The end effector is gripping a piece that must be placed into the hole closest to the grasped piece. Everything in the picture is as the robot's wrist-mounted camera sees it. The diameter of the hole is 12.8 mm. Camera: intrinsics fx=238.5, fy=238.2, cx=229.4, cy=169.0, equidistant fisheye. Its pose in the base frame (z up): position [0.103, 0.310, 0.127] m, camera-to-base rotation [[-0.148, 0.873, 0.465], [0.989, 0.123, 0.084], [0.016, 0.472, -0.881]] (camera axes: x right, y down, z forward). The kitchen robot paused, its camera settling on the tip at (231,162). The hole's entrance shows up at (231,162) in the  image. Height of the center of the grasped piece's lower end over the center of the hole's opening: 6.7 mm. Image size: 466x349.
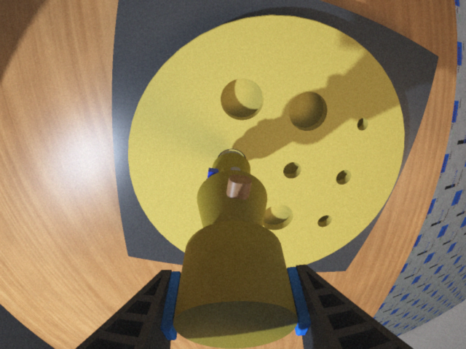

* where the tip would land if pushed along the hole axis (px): (230,156)
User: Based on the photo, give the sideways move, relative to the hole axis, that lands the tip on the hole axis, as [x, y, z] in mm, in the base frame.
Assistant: [3.1, 0.8, 0.0]
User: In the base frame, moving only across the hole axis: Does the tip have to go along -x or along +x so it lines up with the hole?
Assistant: +x
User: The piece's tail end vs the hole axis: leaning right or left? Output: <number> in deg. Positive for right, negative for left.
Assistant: -0.4
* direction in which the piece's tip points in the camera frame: [-0.01, -0.47, 0.88]
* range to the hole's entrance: 10.9 cm
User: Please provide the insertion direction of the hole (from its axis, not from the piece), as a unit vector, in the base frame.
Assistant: [0.00, 0.00, -1.00]
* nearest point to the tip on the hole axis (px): (231,169)
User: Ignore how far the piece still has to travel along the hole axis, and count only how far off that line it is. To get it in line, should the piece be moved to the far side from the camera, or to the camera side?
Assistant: To the far side from the camera, 3.2 mm.
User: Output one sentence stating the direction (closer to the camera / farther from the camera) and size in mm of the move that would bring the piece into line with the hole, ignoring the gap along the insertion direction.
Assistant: Move it 3.2 mm farther from the camera.
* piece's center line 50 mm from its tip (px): (233,253)
